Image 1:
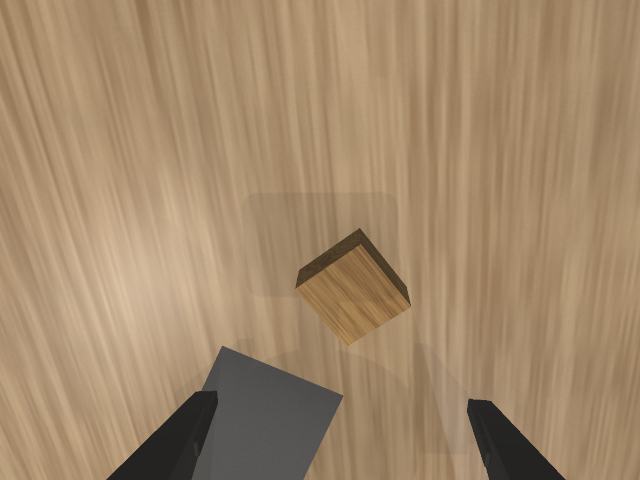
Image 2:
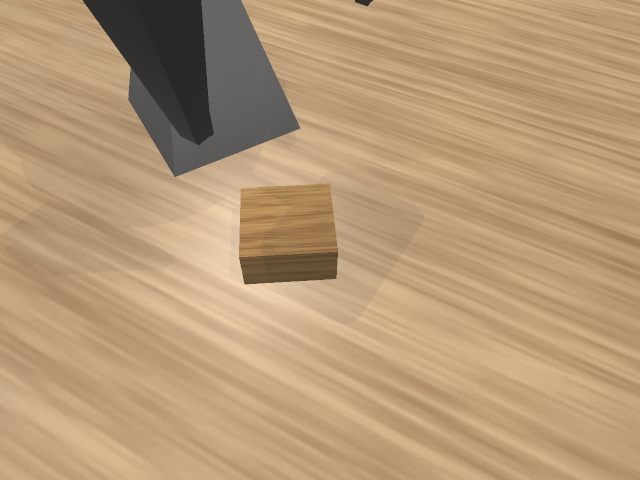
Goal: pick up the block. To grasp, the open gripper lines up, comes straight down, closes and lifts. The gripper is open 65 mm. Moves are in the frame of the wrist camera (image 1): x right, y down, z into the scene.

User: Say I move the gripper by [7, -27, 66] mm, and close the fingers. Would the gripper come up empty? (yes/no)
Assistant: no

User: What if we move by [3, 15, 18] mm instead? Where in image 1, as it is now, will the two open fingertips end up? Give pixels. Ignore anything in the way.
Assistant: [240, 427] and [458, 435]
